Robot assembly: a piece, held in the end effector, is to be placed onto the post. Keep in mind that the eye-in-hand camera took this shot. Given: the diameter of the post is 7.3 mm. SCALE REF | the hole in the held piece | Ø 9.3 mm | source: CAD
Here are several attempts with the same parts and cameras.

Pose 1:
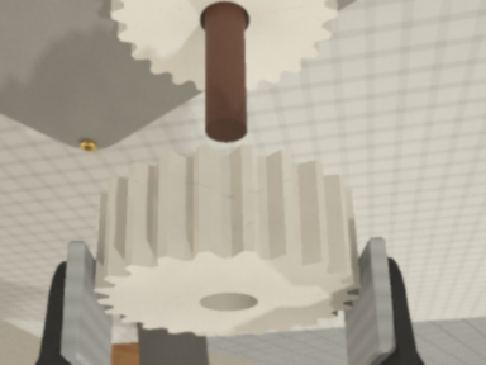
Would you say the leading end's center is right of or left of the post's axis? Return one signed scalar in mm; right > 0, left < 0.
0.0

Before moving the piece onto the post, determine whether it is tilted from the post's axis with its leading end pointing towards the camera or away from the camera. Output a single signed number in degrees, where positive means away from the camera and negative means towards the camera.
0

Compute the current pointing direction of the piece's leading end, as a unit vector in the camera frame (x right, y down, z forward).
[-0.02, -0.95, 0.31]

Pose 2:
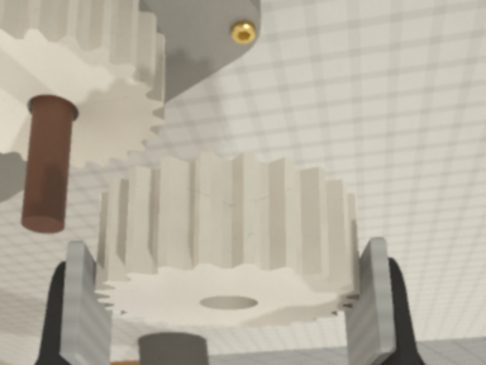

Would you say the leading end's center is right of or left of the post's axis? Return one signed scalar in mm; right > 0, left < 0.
30.7

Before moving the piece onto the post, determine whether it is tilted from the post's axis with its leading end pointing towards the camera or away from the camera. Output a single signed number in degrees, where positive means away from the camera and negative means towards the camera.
-4

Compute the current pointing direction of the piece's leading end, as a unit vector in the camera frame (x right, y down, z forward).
[0.00, -0.97, 0.24]
